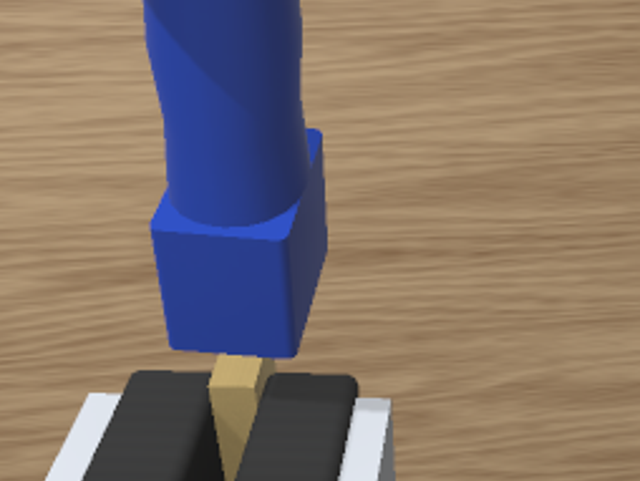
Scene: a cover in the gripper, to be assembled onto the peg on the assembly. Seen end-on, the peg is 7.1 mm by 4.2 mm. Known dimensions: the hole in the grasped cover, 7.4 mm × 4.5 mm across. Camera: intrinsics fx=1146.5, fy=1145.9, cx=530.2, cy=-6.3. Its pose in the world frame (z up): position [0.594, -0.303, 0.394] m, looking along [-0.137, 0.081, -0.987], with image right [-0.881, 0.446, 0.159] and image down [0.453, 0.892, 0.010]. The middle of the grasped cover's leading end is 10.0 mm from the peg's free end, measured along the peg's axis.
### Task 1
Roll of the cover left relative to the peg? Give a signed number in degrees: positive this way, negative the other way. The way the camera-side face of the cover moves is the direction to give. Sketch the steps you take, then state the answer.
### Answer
Across its leading end, its midline runs from [192, 290] to [313, 300]
Matched to the peg, that would run from [191, 292] to [314, 298]
So it's rolled about 2° left
=> +2
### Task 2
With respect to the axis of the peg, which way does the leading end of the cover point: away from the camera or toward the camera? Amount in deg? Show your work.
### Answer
If it were straight, the cover would be seen about 47° from end-on
It's seen about 44° from end-on
Its back end leans 47 - 44 = 3° toward the camera, so its leading end points away from the camera
=> away, 3°
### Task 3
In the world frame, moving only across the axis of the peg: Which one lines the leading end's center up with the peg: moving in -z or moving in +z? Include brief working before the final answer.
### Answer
Move right ≈ -1.9 mm, along [-0.94, 0.32, -0.13]
Move away from the camera ≈ 3.0 mm, along [-0.05, -0.49, -0.87]
z: -1.9 × -0.13 + 3.0 × -0.87 = -2.4 mm
=> -z
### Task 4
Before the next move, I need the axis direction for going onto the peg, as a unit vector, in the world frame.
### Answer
[0.34, 0.81, -0.47]
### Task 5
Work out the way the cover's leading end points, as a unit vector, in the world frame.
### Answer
[0.36, 0.77, -0.52]
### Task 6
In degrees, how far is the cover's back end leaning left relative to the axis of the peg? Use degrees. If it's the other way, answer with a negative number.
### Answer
-2
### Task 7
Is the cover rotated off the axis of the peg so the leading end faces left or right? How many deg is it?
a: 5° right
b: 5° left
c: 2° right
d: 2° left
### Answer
d
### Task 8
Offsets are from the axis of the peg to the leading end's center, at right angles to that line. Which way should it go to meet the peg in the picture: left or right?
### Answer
Left
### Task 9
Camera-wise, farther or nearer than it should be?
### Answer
Nearer
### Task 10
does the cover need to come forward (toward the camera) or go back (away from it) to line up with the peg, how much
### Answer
back, 3.0 mm
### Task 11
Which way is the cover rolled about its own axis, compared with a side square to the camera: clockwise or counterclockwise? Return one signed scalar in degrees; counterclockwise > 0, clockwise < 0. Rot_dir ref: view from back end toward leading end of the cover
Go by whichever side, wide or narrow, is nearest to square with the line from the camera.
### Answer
-19
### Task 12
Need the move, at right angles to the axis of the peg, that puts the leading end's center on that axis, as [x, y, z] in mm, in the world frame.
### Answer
[1.7, -2.1, -2.3]
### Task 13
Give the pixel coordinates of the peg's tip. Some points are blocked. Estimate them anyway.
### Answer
[240, 357]
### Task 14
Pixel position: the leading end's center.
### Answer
[252, 295]
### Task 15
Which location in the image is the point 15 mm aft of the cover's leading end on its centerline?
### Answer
[239, 165]
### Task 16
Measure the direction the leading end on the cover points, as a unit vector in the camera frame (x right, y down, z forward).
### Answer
[-0.06, 0.85, 0.53]
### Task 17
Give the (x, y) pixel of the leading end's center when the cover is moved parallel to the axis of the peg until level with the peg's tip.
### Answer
[264, 375]
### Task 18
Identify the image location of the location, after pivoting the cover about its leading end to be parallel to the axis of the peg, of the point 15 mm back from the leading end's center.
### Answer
[232, 159]
